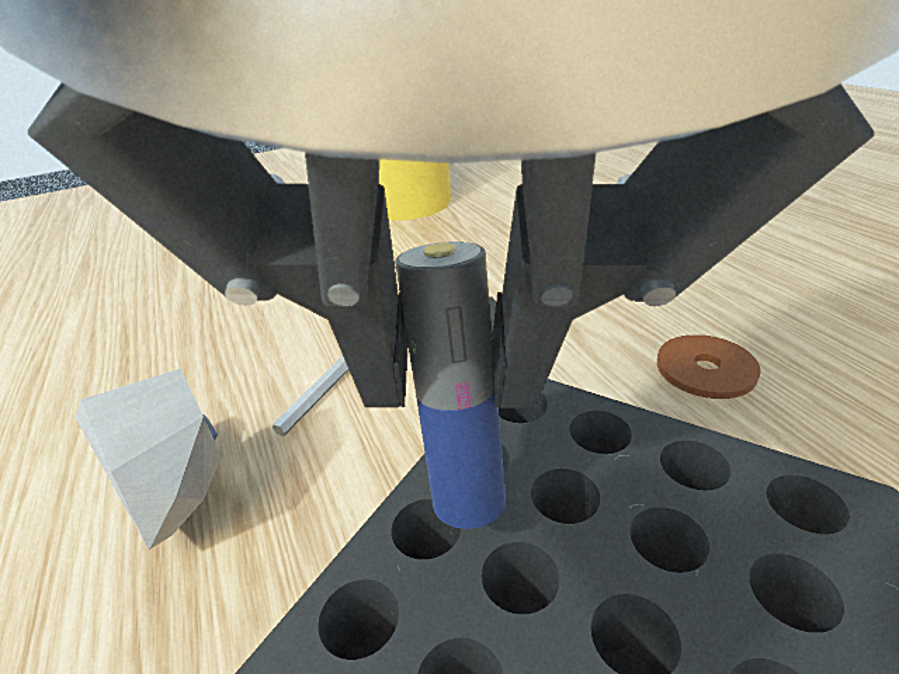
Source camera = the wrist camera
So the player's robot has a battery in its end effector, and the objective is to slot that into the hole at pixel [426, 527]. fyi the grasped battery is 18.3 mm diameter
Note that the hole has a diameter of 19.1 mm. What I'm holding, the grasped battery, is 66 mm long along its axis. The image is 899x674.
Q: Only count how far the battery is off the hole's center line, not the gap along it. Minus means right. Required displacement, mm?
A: 12.0 mm
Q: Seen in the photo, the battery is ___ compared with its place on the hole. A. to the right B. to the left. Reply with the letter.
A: A
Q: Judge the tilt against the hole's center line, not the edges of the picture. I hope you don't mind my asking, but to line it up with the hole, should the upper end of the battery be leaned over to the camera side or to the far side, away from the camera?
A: Camera side
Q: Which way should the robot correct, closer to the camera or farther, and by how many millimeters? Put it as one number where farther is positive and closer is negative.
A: +4.1 mm
